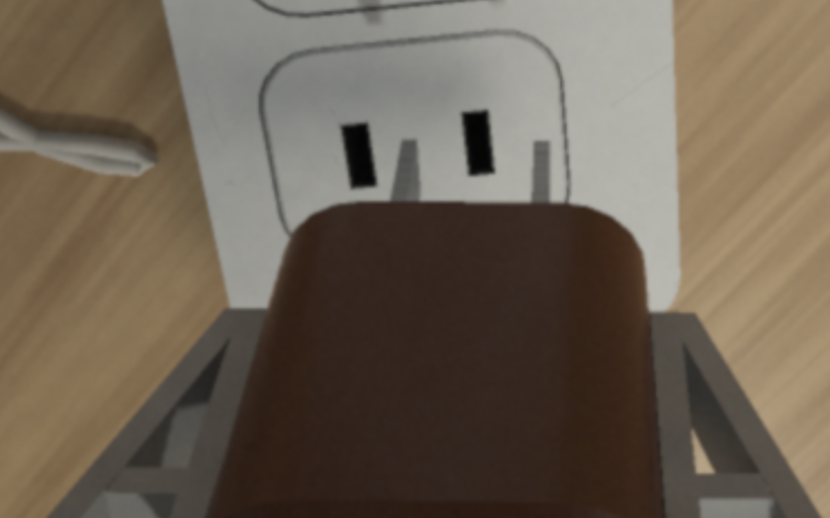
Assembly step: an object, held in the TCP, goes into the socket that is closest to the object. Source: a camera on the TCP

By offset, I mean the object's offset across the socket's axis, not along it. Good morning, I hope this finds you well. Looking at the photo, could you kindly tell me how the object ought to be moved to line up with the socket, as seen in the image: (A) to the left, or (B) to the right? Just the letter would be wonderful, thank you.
A
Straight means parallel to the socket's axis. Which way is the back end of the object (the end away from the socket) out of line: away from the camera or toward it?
Away from the camera
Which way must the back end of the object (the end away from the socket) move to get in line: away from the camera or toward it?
Toward it
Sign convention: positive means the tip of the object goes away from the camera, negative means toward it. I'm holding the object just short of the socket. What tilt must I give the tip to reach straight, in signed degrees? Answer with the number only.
6.0
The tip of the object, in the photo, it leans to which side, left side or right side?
right
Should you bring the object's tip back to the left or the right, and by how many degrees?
The left, 6.4°
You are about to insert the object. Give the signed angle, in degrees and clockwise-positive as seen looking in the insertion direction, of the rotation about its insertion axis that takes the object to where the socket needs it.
-3.7°
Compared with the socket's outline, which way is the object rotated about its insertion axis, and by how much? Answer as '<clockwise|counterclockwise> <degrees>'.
clockwise 3.7
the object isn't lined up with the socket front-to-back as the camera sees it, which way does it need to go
back, away from the camera
